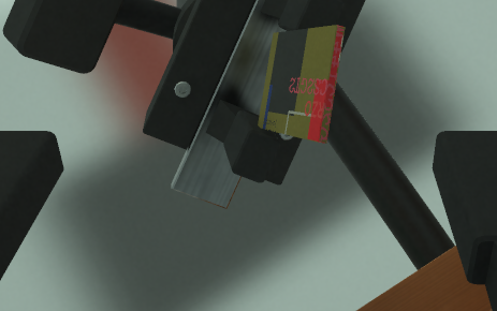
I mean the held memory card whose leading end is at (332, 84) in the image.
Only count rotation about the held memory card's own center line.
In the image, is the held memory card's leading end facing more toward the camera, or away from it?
Toward
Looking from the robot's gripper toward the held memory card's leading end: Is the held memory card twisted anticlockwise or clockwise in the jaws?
Clockwise
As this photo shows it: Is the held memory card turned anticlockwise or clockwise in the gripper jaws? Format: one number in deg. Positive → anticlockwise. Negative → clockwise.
11
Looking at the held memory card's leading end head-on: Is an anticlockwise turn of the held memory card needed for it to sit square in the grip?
No
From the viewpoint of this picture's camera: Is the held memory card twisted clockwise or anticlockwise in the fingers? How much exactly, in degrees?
Anticlockwise, 11°
